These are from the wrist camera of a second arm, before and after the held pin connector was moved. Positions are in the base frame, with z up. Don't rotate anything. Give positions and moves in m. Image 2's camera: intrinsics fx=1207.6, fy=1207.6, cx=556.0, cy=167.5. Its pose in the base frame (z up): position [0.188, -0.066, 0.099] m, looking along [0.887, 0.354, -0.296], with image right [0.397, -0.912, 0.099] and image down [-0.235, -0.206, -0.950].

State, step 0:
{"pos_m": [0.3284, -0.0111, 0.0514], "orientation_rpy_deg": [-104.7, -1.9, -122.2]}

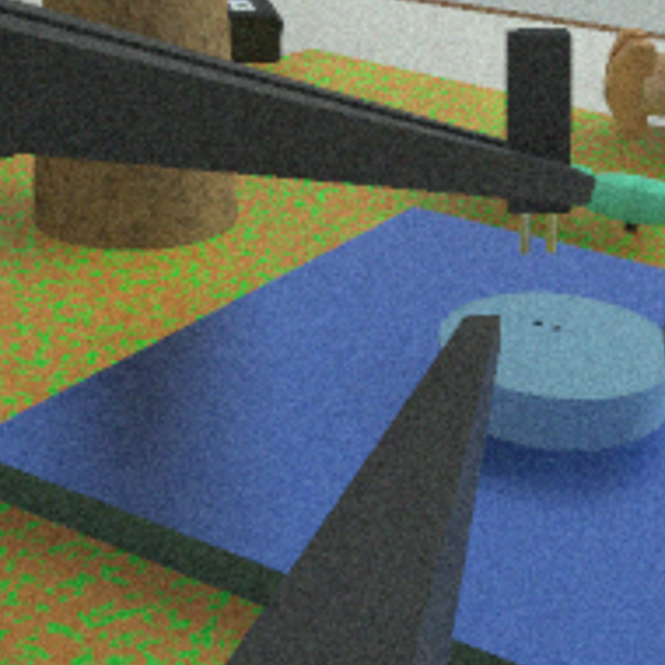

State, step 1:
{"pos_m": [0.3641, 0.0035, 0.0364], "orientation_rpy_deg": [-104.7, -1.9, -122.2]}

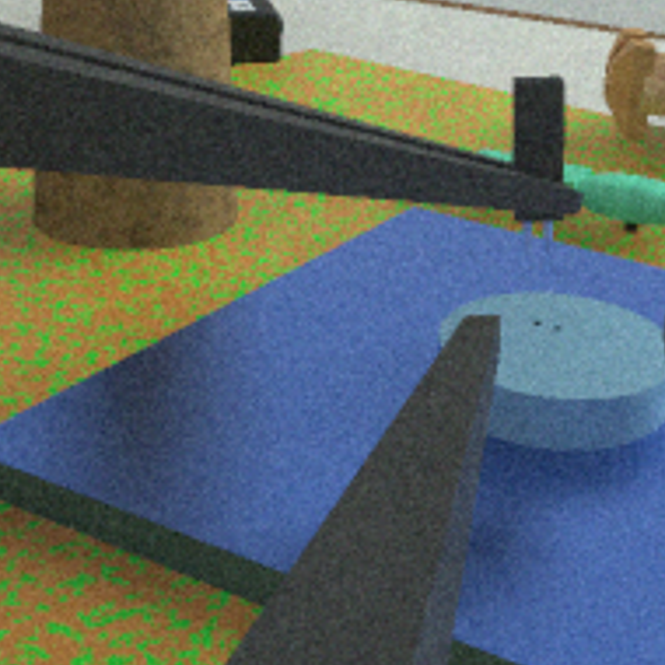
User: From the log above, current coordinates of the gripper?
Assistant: [0.3641, 0.0035, 0.0364]

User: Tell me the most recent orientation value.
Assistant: [-104.7, -1.9, -122.2]

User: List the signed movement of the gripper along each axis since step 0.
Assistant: [0.0357, 0.0146, -0.0150]
